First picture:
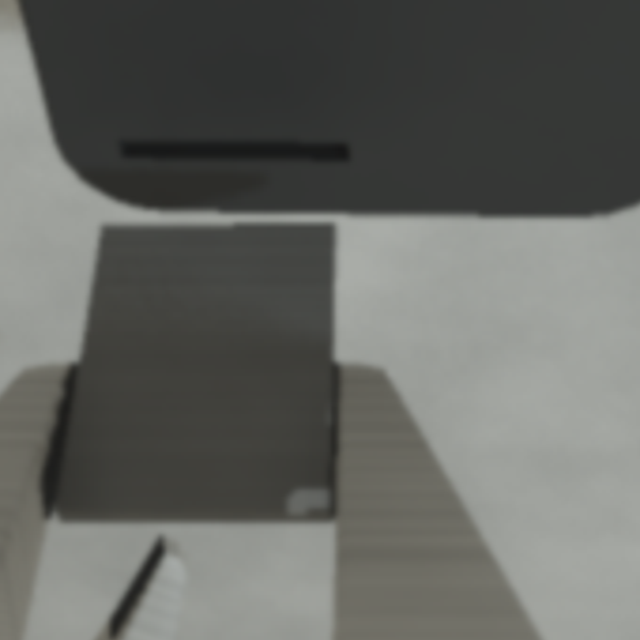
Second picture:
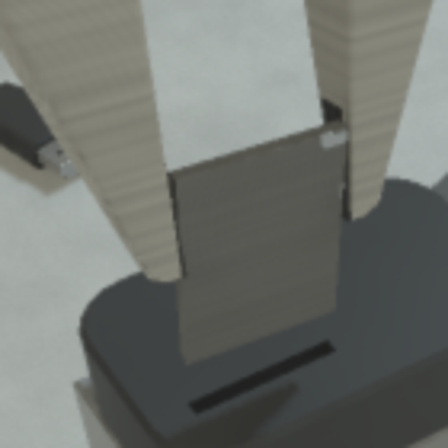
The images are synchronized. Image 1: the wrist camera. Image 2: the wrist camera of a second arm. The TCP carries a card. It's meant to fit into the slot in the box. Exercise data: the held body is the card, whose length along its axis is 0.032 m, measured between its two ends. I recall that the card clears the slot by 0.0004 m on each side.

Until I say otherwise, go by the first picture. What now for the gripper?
Tilt the card's back end 3° left and 2° closer to the camera, pivoting on its leading end. Roll it 2° counterclockwise, as seen from its back end. Shift the card 1 mm closer to the camera. Then guide it straight in.
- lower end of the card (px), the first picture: [219, 228]
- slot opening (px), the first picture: [233, 150]
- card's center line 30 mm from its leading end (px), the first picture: [195, 497]
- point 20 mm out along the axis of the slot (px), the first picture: [209, 299]
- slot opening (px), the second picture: [263, 376]
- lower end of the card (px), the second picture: [259, 333]
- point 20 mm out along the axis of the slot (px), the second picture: [253, 276]
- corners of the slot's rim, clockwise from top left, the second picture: [187, 403], [327, 339], [337, 350], [196, 415]
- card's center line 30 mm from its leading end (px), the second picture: [259, 162]
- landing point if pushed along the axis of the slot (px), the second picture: [264, 381]
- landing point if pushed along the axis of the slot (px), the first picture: [231, 157]
